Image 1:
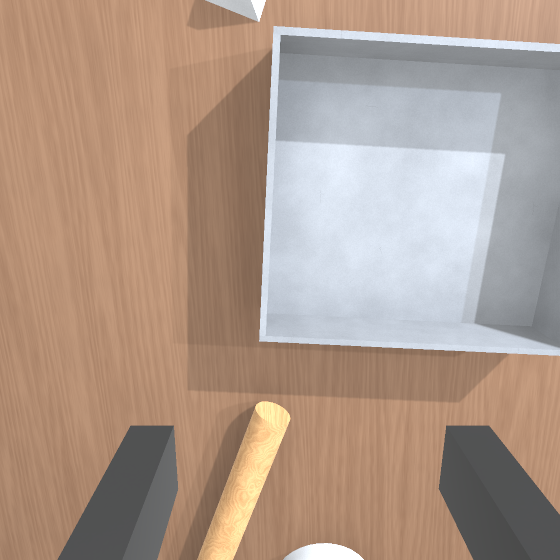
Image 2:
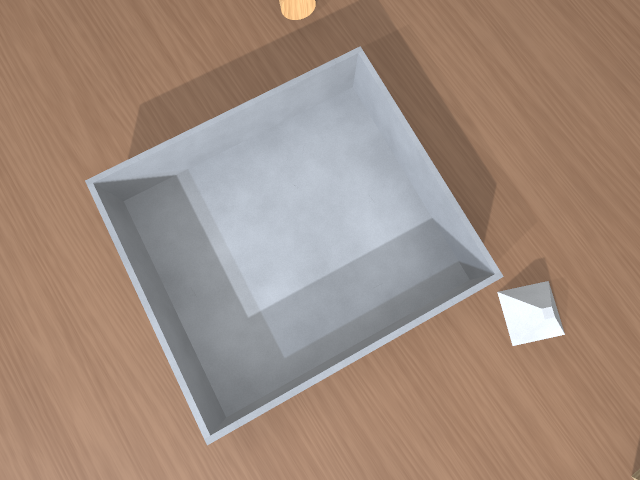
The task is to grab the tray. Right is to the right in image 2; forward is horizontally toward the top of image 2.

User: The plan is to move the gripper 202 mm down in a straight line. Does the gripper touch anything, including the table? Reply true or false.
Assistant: true
